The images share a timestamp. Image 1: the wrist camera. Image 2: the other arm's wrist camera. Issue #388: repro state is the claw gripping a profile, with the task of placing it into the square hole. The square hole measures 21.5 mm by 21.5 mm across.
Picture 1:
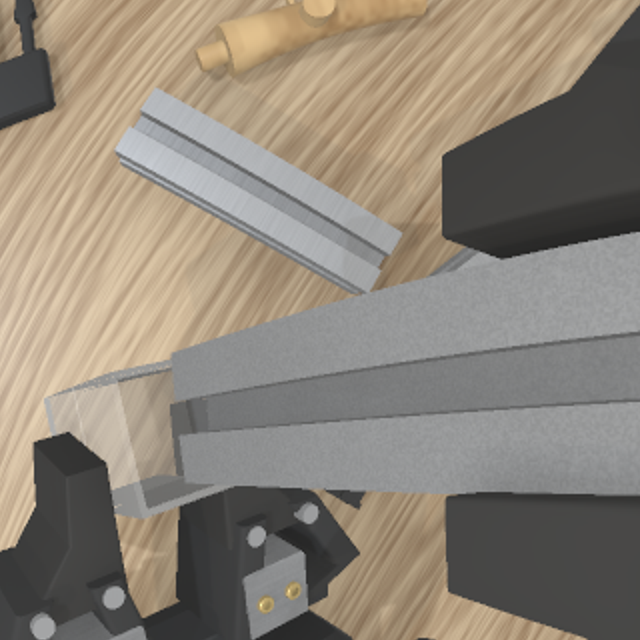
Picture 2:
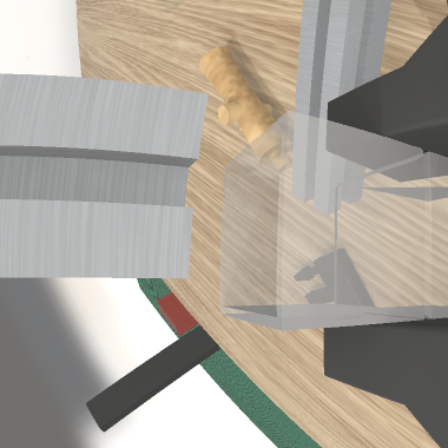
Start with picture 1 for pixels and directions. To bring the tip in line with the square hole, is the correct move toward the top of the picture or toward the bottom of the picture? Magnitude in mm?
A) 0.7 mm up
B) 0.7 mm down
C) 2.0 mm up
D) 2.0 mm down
D
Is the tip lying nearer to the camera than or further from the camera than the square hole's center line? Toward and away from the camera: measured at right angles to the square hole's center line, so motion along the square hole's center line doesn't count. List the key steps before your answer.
Picture 1: tip at (231, 411), square hole at (186, 429)
Picture 2: tip at (180, 192), square hole at (245, 229)
Let g be the gap along the axis, d the offset away from picture 1's camera, and s the offset downward in picture 1
s ≈ -2.0 mm
In picture 1 it looks 7.6 mm out along the axis: 0.44 g + 0.9 d + 0.02 s = 7.6
In picture 2 it looks 9.0 mm out along the axis: 0.95 g + 0.01 d - 0.32 s = 9.0
Solving: g = 8.8 mm, d = 4.2 mm
Answer: Further
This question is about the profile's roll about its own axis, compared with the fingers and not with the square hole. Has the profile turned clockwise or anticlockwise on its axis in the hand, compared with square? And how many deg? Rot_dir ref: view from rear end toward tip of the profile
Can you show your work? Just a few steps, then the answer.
Across its tip, its midline runs from (225, 349) to (238, 472)
Square in the fingers, that would run from (231, 350) to (232, 473)
So it's rolled about 7° anticlockwise
Answer: Anticlockwise, 7 degrees
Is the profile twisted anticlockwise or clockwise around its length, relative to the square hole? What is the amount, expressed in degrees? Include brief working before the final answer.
Across its tip, its midline runs from (225, 349) to (238, 472)
Matched to the square hole, that would run from (219, 350) to (244, 471)
So it's rolled about 7° clockwise
Answer: Clockwise, 7 degrees
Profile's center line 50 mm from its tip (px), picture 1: (468, 383)
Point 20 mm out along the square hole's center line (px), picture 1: (245, 422)
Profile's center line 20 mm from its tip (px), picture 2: (32, 184)
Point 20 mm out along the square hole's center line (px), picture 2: (93, 221)
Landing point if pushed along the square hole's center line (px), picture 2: (242, 198)
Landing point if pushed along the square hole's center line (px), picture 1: (206, 414)
